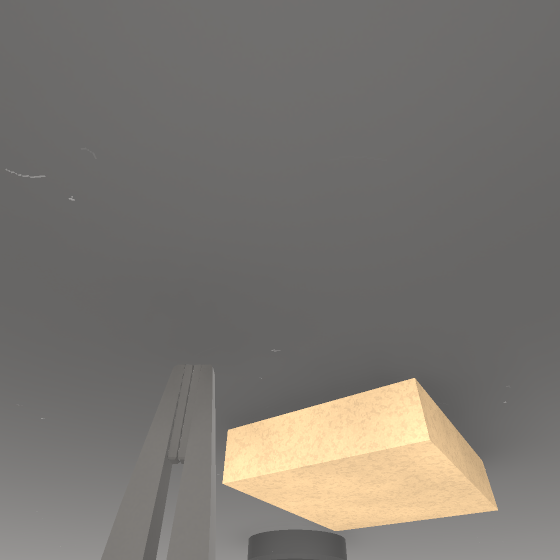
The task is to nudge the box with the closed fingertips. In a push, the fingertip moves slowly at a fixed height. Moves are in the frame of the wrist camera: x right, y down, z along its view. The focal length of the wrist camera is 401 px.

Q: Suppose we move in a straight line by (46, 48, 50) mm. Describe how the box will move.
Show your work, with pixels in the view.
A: The push goes from (195, 367) to (327, 453).
In the view, it goes mostly right.
The center of mass is at (366, 471). Projected to the push's height, it's at (367, 479).
The push's line passes through the center of mass.
Pushing right, through the center of mass, slides it with almost no turn.
Answer: It slides along with almost no turn.

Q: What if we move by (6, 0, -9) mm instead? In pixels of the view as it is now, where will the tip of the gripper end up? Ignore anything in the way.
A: (209, 374)

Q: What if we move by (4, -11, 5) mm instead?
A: (210, 327)
